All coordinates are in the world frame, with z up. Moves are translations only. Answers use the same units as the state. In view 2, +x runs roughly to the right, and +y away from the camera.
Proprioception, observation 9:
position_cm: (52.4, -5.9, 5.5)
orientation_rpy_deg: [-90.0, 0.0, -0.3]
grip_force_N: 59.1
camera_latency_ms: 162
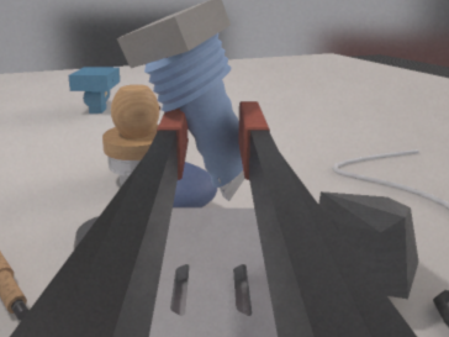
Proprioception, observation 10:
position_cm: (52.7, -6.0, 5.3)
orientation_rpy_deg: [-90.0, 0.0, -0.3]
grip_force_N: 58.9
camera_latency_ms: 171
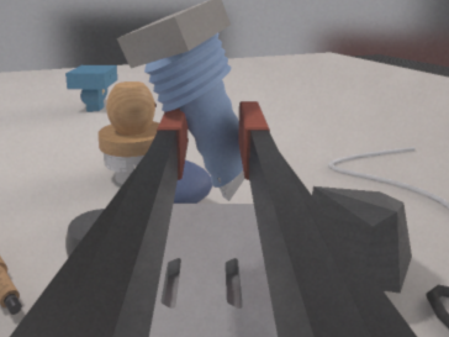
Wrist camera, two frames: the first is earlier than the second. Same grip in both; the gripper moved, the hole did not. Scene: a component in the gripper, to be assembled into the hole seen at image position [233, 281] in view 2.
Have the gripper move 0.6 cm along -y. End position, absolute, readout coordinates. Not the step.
(52.7, -6.6, 5.3)
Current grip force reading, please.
58.9 N
